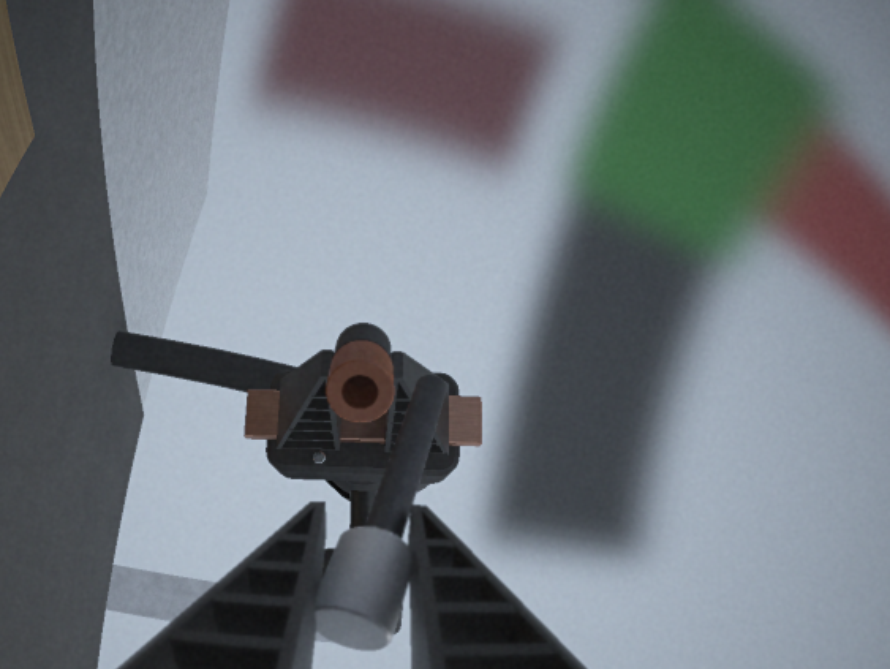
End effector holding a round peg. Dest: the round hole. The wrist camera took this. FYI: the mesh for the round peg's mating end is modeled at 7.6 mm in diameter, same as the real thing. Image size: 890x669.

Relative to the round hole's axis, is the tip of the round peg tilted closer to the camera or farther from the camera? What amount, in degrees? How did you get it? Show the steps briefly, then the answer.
Tip at (431, 385)
50 mm back along its center line: (377, 549)
If it were straight, that would be at (457, 498)
The difference has a component of 58.3 px farther from the camera
At about 4.61 px/mm, that's 58.3 / 4.61 = 12.6 mm
Its tail end leans asin(12.6 / 50) = 15° that way, so its tip points closer to the camera
Answer: 15° closer
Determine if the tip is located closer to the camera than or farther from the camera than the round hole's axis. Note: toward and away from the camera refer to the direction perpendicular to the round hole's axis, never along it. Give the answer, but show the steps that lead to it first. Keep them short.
Tip at (431, 385), round hole at (359, 392)
Gap along the axis ≈ 1.3 mm
Pushed straight in, it lands at (431, 383)
Its miss has a component of 3.3 px closer to the camera
Scale that way ≈ 3.73 px/mm
Offset = 3.3 / 3.73 = 0.9 mm
Answer: closer
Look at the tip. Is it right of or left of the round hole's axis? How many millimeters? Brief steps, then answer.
Tip at (431, 385), round hole at (359, 392)
Gap along the axis ≈ 1.3 mm
Pushed straight in, it lands at (431, 383)
Its miss has a component of 72.0 px right
Scale that way ≈ 4.03 px/mm
Offset = 72.0 / 4.03 = 17.9 mm
Answer: 17.9 mm right
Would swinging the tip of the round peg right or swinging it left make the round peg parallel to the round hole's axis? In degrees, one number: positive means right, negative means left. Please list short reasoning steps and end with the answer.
Tip at (431, 385)
50 mm back along its center line: (377, 549)
If it were straight, that would be at (457, 498)
The difference has a component of 81.3 px left
At about 5.71 px/mm, that's 81.3 / 5.71 = 14.2 mm
Its tail end leans asin(14.2 / 50) = 16° that way, so its tip points right
Answer: -16
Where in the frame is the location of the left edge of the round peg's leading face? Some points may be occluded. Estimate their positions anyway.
(419, 384)
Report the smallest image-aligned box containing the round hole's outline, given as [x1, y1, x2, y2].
[341, 375, 378, 409]
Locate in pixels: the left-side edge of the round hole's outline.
(341, 393)
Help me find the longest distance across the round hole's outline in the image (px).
37
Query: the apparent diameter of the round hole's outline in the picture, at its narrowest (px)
34
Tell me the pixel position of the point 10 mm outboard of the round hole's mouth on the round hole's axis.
(358, 408)
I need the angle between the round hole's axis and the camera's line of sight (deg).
22
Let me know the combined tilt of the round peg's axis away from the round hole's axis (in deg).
22
